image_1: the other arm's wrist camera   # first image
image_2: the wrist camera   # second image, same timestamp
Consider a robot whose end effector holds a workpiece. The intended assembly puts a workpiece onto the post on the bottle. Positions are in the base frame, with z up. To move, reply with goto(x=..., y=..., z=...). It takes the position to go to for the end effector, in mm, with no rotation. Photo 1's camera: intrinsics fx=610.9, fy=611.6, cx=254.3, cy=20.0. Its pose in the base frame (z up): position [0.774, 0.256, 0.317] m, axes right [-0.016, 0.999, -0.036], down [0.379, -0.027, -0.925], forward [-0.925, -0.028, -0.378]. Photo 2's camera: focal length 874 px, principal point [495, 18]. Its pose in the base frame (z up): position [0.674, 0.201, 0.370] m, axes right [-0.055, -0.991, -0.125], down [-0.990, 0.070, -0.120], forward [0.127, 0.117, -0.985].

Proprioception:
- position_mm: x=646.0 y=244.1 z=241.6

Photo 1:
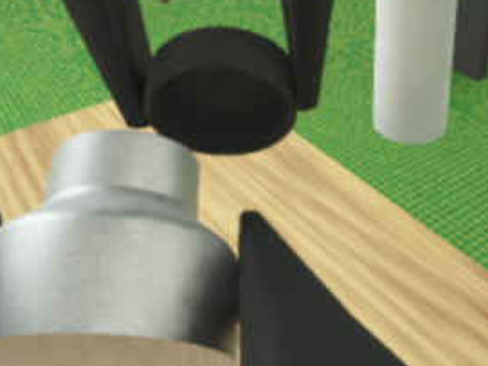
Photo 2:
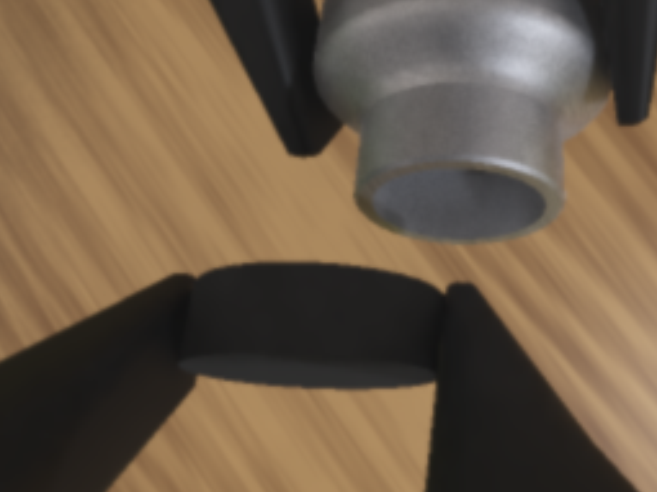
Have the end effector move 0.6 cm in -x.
goto(x=640.0, y=244.1, z=241.6)
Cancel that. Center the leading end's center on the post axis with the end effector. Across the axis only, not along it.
goto(x=646.2, y=224.3, z=241.9)
